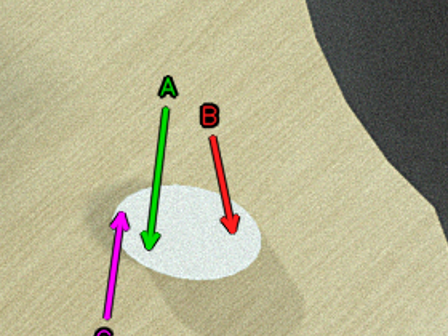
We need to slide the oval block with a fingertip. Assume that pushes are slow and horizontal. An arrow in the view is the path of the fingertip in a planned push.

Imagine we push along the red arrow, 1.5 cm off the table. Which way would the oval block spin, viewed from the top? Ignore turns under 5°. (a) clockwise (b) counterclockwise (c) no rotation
a
